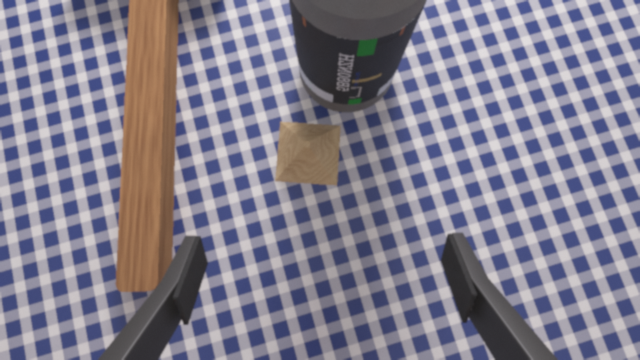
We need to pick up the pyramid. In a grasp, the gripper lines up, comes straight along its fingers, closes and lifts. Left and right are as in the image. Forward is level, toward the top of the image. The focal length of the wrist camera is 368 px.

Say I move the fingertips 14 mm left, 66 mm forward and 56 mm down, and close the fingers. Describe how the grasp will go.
It slips out of the fingers as they lift.
